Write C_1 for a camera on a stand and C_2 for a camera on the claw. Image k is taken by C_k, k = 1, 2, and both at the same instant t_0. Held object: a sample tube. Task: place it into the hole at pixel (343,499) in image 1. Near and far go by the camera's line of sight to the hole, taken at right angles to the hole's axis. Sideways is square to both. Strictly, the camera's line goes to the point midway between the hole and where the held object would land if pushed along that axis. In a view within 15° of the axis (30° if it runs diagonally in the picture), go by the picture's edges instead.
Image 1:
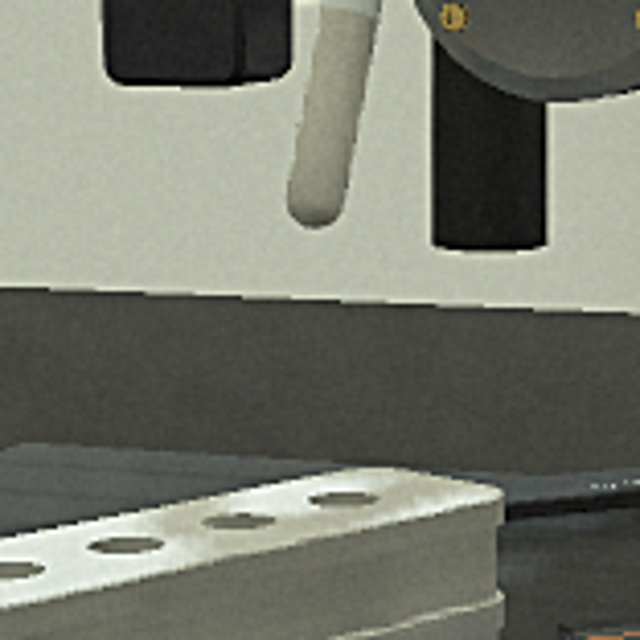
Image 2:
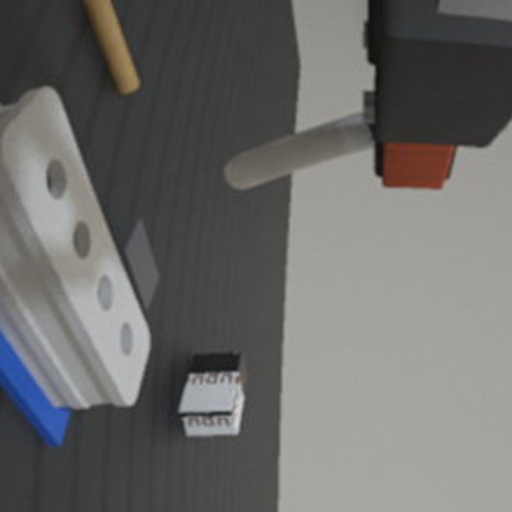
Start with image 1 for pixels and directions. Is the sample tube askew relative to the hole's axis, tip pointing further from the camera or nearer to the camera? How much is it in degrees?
nearer, 24°
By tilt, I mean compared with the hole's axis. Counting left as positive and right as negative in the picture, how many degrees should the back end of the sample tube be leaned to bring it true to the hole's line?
11°
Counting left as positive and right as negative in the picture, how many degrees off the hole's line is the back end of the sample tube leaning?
-11°
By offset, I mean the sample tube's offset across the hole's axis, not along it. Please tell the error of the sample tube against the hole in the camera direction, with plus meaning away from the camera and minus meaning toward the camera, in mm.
-7.8 mm
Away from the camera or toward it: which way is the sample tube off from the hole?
toward
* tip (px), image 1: [310, 226]
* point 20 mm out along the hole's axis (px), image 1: [340, 358]
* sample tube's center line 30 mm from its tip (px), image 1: [348, 21]
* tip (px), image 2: [228, 177]
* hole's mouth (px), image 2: [56, 179]
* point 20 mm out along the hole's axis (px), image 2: [135, 164]
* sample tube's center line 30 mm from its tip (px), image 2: [347, 135]
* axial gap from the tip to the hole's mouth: 39.3 mm
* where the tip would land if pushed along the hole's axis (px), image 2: [71, 198]
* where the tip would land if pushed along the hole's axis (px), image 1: [315, 511]
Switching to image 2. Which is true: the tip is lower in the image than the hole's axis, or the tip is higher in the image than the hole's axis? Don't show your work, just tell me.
lower
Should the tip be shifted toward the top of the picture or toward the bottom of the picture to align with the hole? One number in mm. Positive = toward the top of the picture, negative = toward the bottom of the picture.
5.4
